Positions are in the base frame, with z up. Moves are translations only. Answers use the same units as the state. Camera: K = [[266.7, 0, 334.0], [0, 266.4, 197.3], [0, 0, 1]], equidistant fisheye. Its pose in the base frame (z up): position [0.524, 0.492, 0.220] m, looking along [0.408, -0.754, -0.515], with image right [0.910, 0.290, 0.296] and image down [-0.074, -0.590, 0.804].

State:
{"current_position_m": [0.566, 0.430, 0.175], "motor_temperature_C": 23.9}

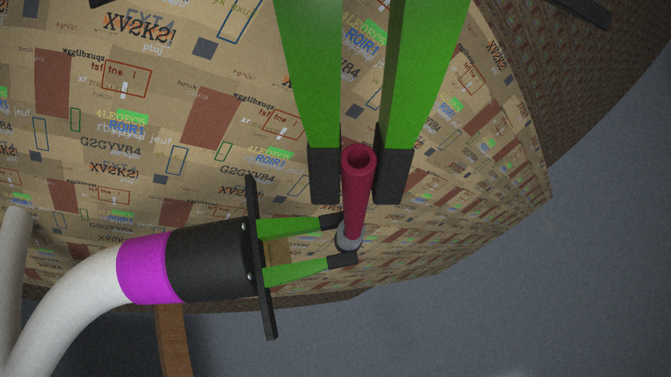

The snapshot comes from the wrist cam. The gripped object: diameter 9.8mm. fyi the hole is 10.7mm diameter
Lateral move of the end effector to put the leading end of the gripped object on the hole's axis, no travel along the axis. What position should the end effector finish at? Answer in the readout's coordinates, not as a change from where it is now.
[0.567, 0.431, 0.171]
